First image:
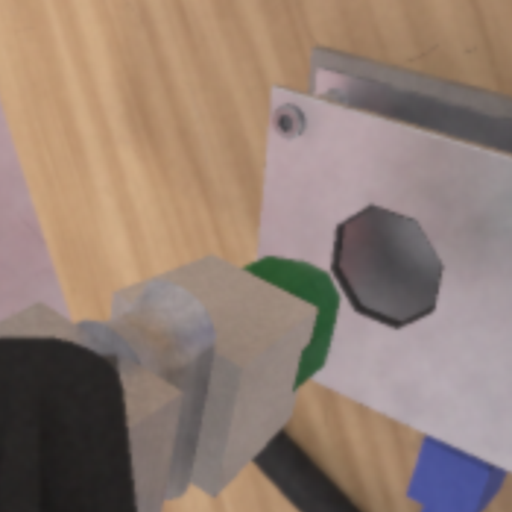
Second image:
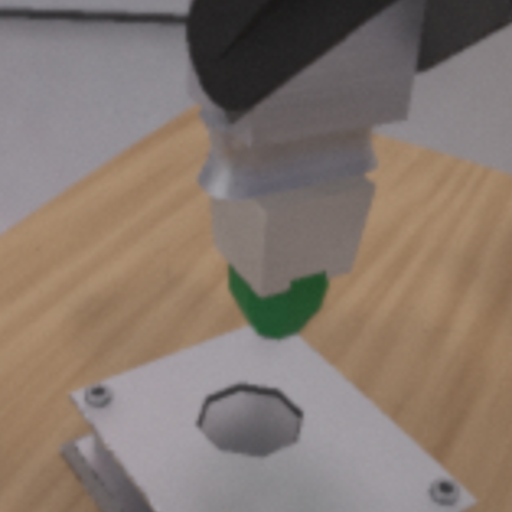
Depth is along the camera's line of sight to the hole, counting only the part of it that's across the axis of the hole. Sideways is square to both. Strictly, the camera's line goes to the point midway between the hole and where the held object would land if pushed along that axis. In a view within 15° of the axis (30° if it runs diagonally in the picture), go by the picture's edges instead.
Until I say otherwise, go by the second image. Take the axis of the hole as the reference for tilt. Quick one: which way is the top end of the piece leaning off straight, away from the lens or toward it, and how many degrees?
Toward the lens, 2°

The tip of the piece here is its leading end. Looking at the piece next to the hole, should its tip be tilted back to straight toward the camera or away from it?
Its tip should be tilted back toward the camera.

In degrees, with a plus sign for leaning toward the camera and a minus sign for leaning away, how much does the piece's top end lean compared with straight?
+2°

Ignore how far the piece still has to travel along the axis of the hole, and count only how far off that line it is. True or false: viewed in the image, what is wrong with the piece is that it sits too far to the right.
True

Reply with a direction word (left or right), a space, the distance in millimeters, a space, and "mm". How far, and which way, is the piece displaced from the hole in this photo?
right 3.8 mm

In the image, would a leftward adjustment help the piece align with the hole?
Yes

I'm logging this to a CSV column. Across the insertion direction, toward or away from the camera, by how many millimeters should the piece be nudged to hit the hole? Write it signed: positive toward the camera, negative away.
3.7

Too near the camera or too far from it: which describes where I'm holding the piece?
Too far from it.
